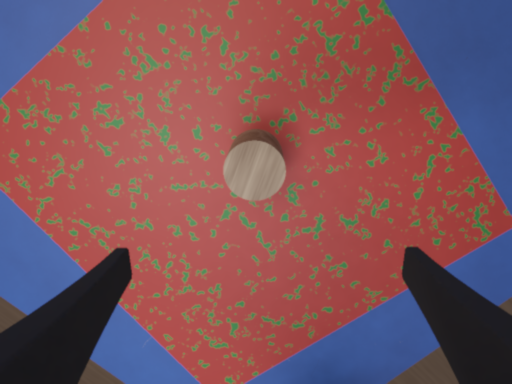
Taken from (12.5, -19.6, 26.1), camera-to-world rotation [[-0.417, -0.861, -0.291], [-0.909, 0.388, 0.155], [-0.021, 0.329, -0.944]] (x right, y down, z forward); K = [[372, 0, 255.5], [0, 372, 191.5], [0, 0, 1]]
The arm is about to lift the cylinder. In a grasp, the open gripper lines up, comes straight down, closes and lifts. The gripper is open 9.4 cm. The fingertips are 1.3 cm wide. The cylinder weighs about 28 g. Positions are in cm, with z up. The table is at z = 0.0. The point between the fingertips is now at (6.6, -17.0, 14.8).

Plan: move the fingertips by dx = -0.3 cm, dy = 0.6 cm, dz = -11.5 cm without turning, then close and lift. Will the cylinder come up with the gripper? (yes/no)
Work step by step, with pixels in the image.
Open fingertips: (185, 179) and (331, 178)
Their height above the table: 3.3 cm
Way in: clear.
The fingers overlap it by 0.8 cm from their tips.
Width at the pads: 3.8 cm
Once gripped, the pads press on it about 5° from head-on.
Weight: about 28 g
Center of mass: (255, 162), 0.7 cm horizontally from the middle of where it's gripped
The pads can hold that.
Answer: yes

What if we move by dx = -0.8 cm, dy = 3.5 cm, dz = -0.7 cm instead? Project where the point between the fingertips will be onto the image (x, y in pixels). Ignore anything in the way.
(191, 301)

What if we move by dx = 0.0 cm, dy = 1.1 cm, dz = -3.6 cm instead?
(242, 229)

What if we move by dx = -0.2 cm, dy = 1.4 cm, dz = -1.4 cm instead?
(234, 262)

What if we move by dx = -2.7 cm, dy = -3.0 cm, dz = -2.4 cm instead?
(357, 259)

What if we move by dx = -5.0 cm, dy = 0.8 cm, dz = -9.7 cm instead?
(285, 252)

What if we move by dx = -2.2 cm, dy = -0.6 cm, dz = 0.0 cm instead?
(305, 304)

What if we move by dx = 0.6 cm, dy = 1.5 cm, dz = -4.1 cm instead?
(230, 217)

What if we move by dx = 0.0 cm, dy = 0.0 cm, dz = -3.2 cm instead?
(265, 224)
